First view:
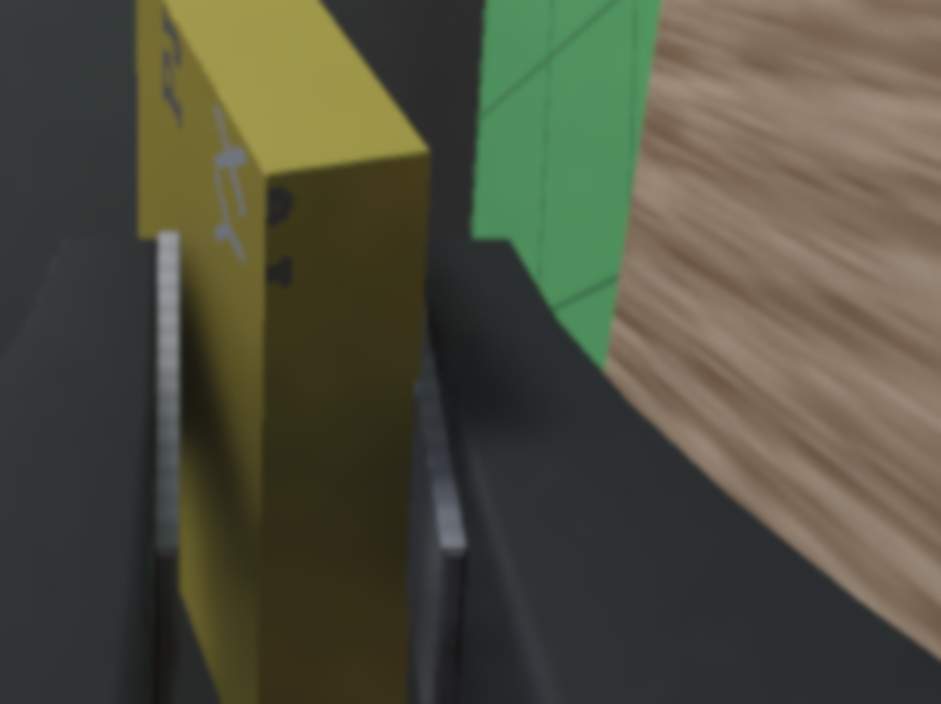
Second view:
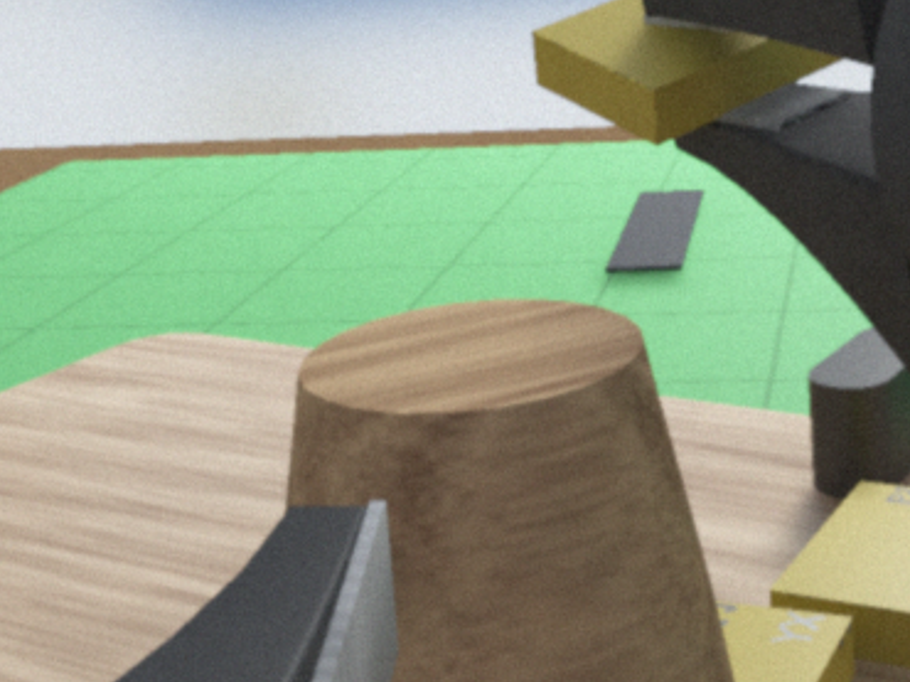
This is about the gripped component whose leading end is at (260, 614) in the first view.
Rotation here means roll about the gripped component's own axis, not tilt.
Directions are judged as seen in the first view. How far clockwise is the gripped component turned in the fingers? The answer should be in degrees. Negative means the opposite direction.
-15

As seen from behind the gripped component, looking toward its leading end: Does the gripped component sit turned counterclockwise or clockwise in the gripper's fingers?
counterclockwise
